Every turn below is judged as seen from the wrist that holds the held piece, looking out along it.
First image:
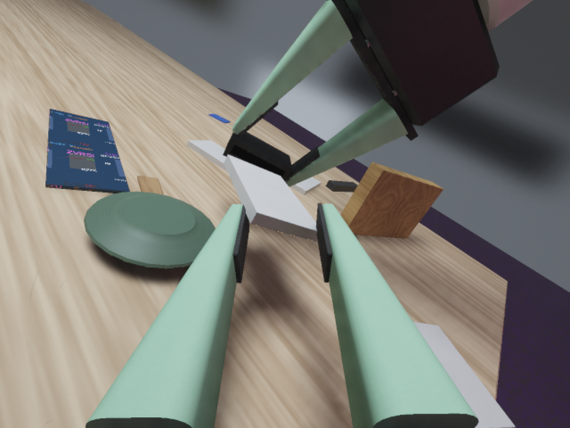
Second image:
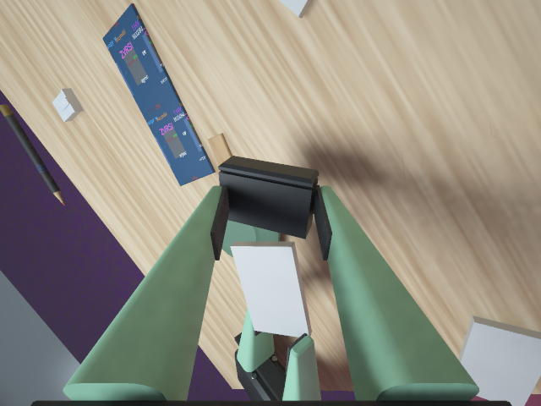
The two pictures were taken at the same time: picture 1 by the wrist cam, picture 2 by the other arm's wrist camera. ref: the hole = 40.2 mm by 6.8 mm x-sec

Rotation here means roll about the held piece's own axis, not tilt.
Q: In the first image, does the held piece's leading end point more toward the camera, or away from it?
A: away
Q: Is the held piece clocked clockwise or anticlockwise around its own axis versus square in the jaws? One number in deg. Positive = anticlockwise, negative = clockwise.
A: -31
